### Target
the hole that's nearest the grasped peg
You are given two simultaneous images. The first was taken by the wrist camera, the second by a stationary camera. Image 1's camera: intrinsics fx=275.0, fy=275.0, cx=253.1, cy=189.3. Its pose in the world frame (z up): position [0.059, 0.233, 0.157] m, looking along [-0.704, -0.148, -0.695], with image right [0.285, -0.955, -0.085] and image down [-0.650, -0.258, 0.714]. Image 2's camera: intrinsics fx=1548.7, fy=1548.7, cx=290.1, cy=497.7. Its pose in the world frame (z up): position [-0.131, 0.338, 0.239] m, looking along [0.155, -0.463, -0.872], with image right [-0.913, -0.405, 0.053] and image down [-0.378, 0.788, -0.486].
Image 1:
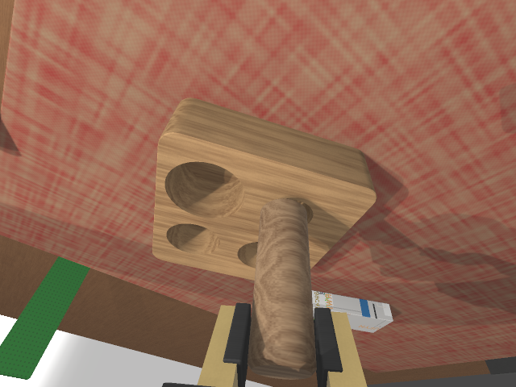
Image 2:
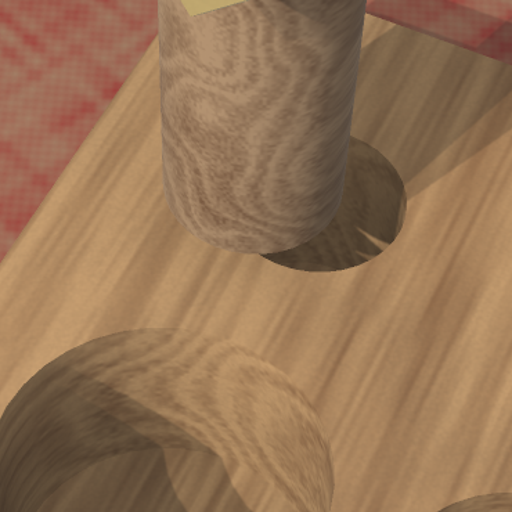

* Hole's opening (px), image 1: [290, 215]
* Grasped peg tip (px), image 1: [283, 211]
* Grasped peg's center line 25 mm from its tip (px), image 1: [283, 245]
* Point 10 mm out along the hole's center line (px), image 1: [290, 227]
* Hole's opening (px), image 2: [315, 198]
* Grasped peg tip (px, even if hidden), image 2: [252, 190]
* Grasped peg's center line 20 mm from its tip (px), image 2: [257, 103]
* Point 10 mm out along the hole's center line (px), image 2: [319, 157]
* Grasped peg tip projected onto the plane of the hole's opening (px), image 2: [251, 214]
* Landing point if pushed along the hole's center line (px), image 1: [283, 204]

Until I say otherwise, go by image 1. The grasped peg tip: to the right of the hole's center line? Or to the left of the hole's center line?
Left

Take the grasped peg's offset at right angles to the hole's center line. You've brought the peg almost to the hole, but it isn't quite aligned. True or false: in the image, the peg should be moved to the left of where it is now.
False

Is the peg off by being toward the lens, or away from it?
Toward the lens, 10.4 mm.

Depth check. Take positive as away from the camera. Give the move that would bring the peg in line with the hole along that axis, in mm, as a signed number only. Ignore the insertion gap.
+10.4

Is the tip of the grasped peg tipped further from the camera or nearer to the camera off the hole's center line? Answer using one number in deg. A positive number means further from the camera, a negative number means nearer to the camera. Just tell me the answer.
0

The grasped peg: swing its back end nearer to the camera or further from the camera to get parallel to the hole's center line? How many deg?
0°

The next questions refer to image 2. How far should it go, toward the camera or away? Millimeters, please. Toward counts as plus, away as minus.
-4.4 mm
